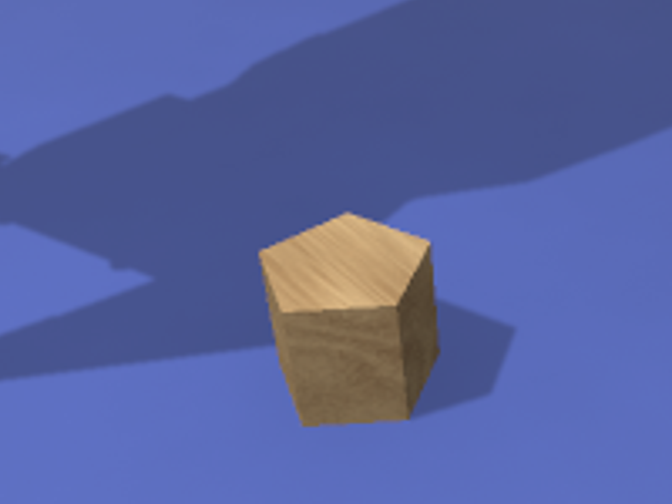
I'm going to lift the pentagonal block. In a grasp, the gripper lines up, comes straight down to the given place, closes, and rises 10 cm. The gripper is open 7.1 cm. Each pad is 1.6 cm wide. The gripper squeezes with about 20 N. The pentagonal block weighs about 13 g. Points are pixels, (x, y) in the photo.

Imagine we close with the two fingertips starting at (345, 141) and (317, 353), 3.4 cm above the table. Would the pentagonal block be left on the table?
Yes.
